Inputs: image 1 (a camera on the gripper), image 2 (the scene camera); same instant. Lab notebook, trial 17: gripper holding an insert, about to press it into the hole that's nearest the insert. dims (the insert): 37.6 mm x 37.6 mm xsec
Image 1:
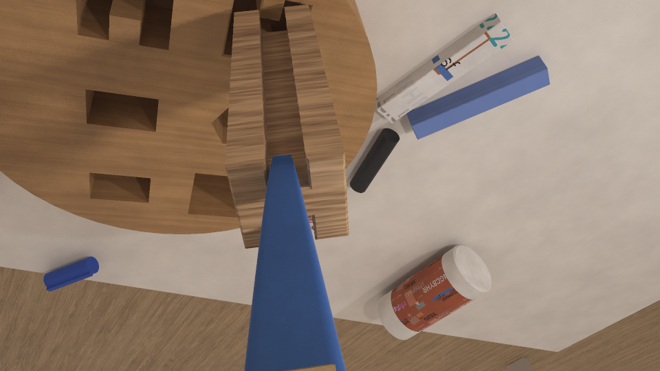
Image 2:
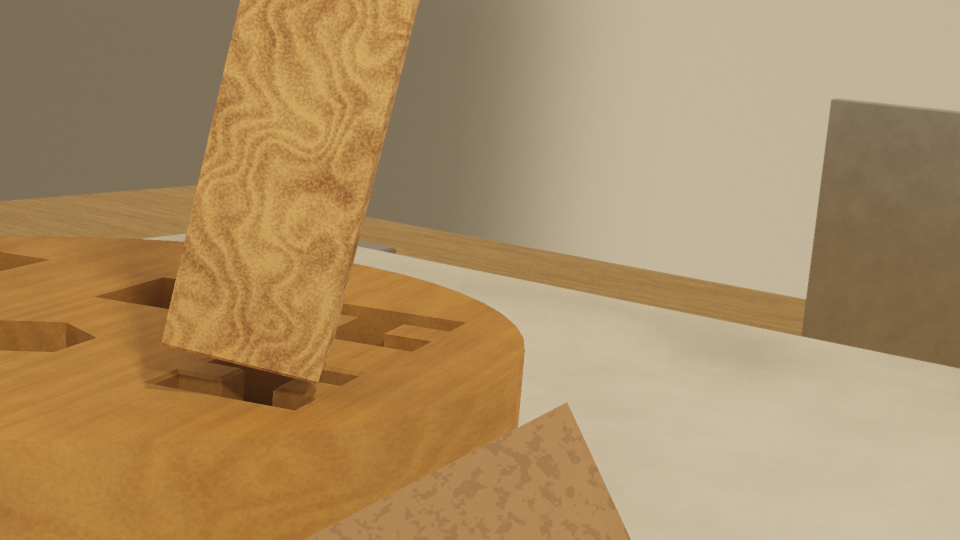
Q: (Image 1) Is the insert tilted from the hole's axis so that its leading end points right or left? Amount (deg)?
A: 1° right
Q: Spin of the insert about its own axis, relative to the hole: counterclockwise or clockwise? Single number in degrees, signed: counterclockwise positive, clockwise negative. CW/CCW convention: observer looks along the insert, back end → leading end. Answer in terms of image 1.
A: 20
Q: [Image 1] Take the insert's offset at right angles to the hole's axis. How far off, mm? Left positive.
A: -4.7 mm
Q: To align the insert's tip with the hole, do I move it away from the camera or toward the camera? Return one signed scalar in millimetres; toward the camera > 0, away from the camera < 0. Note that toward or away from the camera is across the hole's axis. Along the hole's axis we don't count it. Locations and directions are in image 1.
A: 1.6
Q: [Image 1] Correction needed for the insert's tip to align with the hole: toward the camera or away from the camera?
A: toward
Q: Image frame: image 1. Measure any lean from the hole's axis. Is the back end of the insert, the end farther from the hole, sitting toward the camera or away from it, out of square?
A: Toward the camera
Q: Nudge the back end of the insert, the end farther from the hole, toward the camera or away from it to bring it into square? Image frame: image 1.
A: Away from it
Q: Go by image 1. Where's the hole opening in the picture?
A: (265, 31)
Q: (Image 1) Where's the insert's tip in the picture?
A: (276, 42)
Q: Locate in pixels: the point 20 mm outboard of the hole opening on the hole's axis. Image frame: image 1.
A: (268, 53)
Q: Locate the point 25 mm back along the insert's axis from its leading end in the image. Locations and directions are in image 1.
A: (278, 64)
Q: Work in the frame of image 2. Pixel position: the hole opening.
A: (258, 377)
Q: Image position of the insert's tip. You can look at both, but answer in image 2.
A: (251, 347)
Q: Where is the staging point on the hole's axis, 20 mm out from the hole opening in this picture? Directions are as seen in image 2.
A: (262, 299)
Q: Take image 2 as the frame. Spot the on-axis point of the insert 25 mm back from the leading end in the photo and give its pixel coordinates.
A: (274, 250)
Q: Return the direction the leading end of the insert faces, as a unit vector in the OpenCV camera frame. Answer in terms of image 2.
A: [-0.25, 0.95, 0.16]
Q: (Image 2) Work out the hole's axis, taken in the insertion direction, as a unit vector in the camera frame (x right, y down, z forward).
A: [-0.08, 0.98, 0.18]
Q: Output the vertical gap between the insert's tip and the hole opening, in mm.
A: 8.8
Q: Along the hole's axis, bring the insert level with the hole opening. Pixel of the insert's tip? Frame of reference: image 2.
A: (249, 381)
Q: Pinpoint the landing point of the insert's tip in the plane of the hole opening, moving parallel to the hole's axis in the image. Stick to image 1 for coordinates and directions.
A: (274, 33)
